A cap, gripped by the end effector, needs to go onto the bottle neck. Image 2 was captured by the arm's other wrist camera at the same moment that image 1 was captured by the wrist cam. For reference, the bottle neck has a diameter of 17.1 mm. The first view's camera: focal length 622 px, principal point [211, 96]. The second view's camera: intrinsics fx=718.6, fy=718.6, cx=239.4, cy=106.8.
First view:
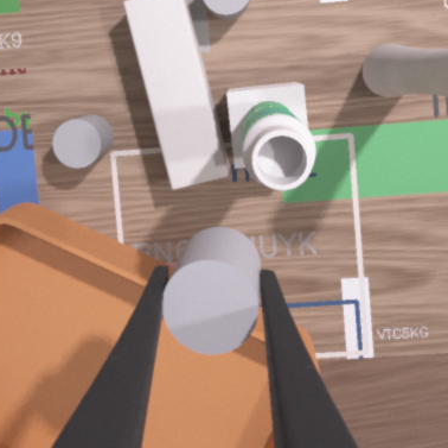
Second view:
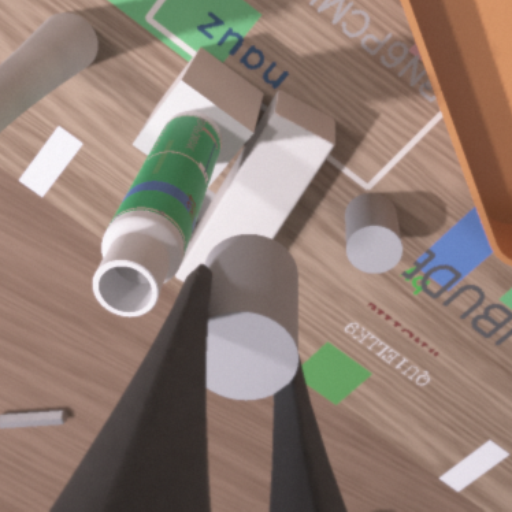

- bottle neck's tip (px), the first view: [282, 160]
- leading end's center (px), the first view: [220, 266]
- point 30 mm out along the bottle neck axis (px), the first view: [289, 180]
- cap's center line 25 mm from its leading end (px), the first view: [211, 301]
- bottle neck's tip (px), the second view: [125, 289]
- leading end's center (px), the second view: [250, 273]
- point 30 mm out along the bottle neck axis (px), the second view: [88, 373]
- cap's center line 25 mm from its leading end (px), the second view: [243, 346]
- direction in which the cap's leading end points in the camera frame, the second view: [0.07, -0.38, 0.92]
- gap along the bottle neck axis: 4 mm
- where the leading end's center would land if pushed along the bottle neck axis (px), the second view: [252, 264]
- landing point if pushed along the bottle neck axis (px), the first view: [220, 262]
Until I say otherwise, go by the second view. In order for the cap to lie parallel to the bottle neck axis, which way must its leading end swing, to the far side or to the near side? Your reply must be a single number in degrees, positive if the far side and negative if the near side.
0.4
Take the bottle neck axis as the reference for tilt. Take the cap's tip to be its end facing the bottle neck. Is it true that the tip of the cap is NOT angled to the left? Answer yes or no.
no
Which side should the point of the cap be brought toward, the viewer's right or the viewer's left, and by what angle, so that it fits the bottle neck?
The viewer's right, 2.8°
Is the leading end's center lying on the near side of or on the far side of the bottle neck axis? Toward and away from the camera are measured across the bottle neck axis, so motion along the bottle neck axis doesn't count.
near side
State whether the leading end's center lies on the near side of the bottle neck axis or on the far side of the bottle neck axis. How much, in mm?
near side, 19 mm
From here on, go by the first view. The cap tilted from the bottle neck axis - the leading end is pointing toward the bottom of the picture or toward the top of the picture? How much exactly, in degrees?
up, 0.9°
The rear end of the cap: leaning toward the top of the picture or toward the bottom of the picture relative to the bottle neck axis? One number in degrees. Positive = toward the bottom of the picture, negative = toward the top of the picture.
0.9
